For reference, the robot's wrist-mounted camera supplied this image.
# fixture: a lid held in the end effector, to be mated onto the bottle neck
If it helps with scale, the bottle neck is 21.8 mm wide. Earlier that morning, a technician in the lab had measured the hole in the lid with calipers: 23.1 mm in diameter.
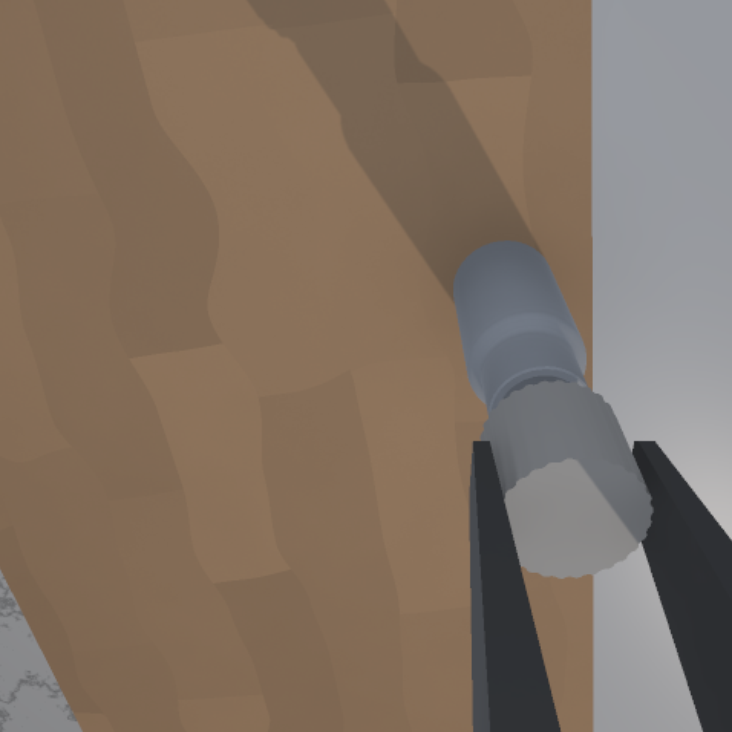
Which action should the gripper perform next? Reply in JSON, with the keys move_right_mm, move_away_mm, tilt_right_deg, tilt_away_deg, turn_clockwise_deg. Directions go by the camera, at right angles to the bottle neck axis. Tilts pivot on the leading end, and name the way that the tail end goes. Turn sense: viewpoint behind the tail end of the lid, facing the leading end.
{"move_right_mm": 0.0, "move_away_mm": -0.2, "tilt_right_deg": 0, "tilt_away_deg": 0, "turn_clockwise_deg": 0}
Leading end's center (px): (548, 438)
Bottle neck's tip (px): (540, 412)
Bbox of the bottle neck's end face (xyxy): [491, 369, 591, 452]
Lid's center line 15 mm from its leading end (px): (563, 486)
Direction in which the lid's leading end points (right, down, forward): [0.00, -0.51, 0.86]
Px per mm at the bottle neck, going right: 4.8
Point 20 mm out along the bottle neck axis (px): (558, 470)
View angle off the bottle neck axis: 35°
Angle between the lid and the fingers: 0°
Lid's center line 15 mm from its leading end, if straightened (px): (563, 486)
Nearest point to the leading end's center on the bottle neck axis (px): (548, 437)
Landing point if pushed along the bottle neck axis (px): (540, 412)
